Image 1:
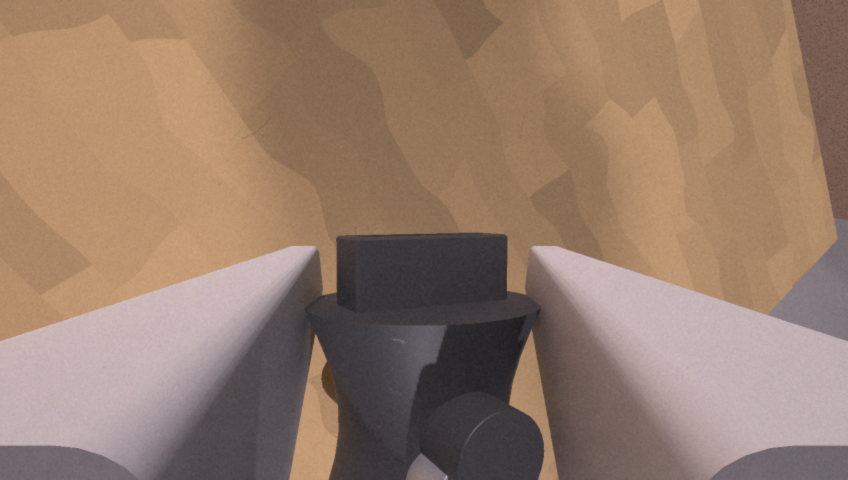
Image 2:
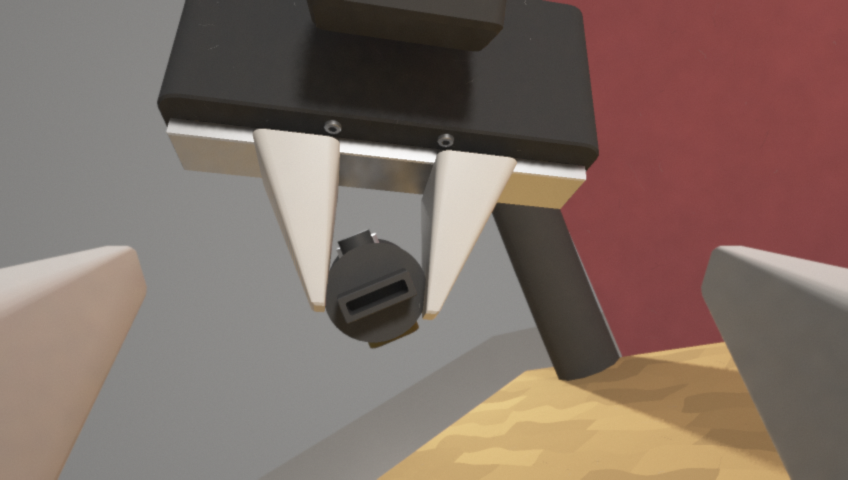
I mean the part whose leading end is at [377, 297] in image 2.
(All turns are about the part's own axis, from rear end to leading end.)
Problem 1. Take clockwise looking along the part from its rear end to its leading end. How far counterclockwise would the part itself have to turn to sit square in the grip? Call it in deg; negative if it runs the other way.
+27
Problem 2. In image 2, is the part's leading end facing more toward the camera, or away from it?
Toward
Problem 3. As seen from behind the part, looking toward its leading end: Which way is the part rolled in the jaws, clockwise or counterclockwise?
Clockwise
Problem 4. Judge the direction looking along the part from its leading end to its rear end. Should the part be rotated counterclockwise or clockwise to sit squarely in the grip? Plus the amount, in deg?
Clockwise, 27°
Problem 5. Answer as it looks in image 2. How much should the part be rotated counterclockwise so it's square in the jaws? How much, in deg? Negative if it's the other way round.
-27
